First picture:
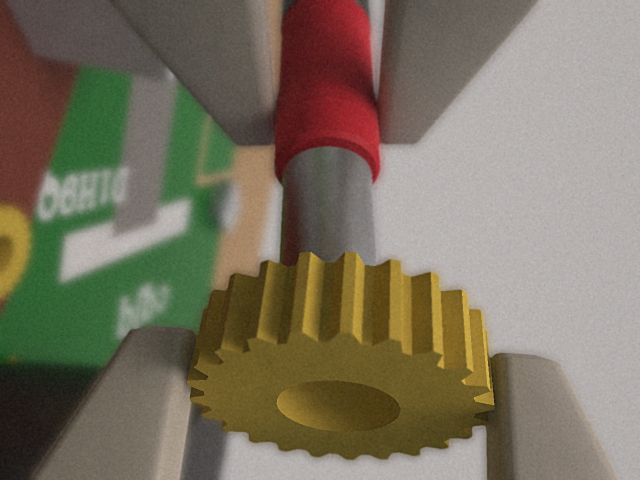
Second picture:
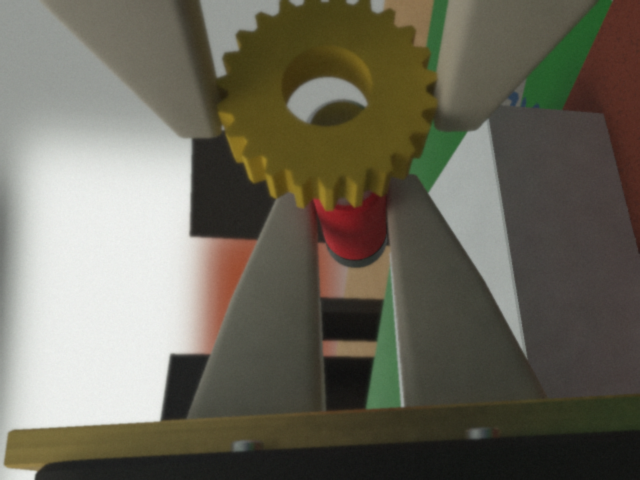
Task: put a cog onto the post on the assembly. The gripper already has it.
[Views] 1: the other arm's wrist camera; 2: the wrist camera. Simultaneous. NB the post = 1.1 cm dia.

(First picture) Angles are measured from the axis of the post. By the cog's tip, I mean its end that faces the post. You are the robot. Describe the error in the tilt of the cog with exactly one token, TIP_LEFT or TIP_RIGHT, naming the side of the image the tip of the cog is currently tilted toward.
TIP_RIGHT

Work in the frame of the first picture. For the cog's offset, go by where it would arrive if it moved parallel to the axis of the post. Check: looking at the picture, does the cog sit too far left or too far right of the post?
Too far right

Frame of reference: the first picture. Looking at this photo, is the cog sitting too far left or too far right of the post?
It's sitting too far right.
